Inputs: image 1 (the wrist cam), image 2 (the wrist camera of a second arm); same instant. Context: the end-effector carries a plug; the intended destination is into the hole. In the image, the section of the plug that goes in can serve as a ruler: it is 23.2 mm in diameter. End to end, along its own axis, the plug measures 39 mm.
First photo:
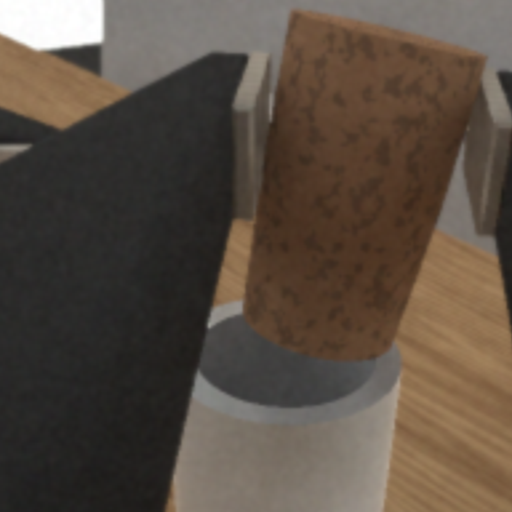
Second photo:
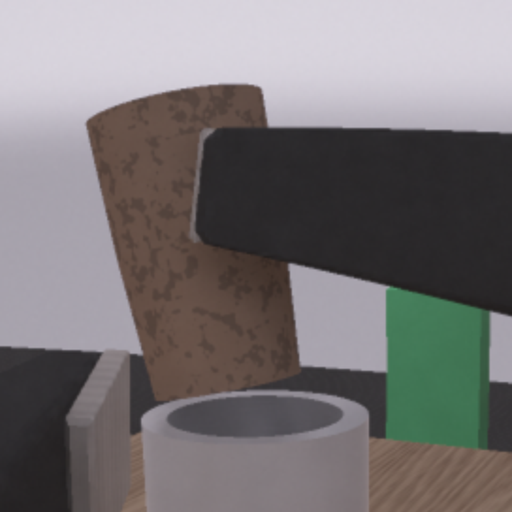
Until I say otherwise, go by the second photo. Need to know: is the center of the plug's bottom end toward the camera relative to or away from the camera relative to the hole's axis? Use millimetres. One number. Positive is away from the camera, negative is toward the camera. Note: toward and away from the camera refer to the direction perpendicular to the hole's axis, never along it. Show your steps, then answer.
The second photo: leading end at (228, 385), hole at (254, 414)
The first photo: leading end at (318, 323), hole at (285, 353)
Let g be the gap along the axis, d the offset away from the second photo's camera, and s the offset to the right in the second photo
s ≈ -3.5 mm
In the second photo it looks 4.2 mm out along the axis: 0.97 g + 0.23 d = 4.2
In the first photo it looks 4.2 mm across the axis (right is positive): 0.94 d - 0.35 s = 4.2
Solving: g = 3.6 mm, d = 3.2 mm
Answer: 3.2
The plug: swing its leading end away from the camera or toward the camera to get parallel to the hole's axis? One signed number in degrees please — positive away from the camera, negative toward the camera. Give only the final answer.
7
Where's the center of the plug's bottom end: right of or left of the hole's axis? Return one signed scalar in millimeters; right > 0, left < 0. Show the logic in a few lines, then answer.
Leading end at (228, 385), hole at (254, 414)
Gap along the axis ≈ 3.5 mm
Pushed straight in, it lands at (229, 410)
Its miss has a component of 25.7 px left
Scale that way ≈ 7.31 px/mm
Offset = 25.7 / 7.31 = 3.5 mm
Answer: -3.5
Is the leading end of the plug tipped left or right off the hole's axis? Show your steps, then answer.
Leading end at (228, 385)
30 mm back along its center line: (186, 171)
If it were straight, that would be at (221, 165)
The difference has a component of 35.6 px left
At about 7.43 px/mm, that's 35.6 / 7.43 = 4.8 mm
Its top leans asin(4.8 / 30) = 9° that way, so its leading end points right
Answer: Right
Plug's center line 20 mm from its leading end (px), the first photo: (353, 181)
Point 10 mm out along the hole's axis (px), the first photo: (287, 287)
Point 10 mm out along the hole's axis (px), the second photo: (252, 342)
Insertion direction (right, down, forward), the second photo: [0.03, 0.96, 0.29]
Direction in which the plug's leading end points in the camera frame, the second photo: [0.19, 0.97, 0.17]
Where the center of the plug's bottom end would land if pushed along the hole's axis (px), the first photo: (316, 346)
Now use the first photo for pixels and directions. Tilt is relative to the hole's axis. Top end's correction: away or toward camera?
toward
